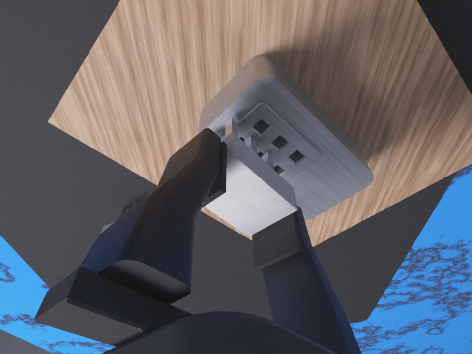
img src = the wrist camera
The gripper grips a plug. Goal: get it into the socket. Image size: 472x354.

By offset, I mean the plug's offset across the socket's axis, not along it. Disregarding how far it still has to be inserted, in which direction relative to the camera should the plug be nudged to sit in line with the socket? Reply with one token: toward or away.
away

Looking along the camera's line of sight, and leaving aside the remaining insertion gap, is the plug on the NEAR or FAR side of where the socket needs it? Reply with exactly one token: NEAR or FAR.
NEAR

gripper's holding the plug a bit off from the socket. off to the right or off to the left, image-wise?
to the left

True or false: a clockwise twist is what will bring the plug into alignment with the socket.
False
